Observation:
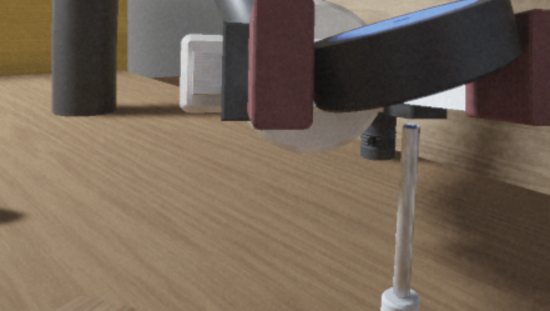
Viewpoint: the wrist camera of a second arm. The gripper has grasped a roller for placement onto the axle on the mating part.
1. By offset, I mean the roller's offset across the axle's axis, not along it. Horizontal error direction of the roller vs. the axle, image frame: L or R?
R

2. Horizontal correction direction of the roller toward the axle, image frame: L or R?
L

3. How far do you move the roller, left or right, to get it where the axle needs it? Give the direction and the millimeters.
1 mm left

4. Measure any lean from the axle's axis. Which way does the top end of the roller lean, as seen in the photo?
Left

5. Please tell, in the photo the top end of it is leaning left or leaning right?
left

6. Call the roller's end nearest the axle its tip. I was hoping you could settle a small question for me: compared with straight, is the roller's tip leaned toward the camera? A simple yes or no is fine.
No

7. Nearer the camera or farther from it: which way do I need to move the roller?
Farther from it.

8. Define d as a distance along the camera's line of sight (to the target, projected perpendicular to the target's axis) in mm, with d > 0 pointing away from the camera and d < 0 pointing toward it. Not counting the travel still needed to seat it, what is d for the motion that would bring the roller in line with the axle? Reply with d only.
4

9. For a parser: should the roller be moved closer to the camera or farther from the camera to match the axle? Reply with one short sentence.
It should be moved farther from the camera.
